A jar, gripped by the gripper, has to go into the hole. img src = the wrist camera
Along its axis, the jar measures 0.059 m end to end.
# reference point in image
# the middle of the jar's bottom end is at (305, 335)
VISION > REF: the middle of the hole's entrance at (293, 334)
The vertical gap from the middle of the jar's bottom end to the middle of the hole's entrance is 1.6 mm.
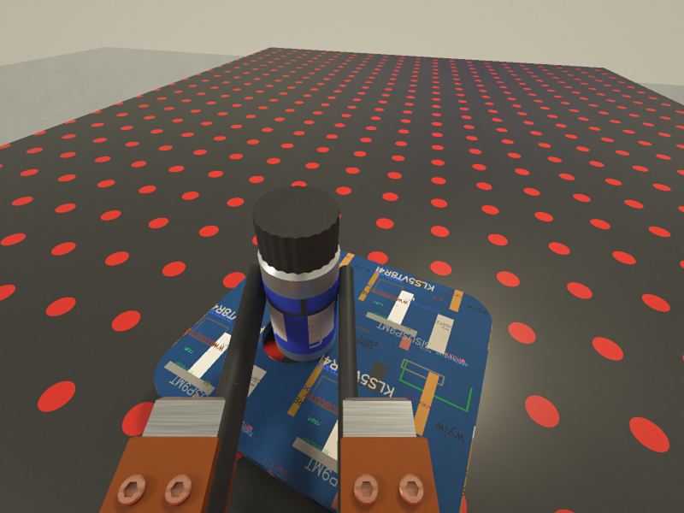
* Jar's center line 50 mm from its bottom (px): (298, 237)

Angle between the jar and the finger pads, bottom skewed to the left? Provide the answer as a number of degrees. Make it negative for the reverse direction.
1

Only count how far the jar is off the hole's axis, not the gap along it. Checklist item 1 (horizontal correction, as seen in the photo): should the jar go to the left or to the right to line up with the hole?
Left

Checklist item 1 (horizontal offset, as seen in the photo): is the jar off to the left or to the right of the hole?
Right
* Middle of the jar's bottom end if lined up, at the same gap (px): (293, 332)
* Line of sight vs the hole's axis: 35 degrees
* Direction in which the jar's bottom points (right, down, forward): [-0.04, 0.71, 0.71]

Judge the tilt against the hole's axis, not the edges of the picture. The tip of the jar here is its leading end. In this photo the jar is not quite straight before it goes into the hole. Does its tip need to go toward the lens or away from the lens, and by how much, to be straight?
Toward the lens, 4°

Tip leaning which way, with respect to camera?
Away from the camera.
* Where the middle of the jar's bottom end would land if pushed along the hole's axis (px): (306, 338)
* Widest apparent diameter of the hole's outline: 64 px
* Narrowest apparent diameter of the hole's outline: 53 px

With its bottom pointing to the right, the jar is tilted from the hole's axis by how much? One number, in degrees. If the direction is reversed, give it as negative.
0
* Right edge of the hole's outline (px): (325, 329)

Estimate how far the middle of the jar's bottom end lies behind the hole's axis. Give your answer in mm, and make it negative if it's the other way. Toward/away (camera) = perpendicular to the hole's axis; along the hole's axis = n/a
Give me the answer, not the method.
-2.5

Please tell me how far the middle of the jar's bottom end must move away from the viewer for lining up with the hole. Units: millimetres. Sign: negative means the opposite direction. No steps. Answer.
2.5
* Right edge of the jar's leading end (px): (329, 332)
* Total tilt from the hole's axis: 4 degrees
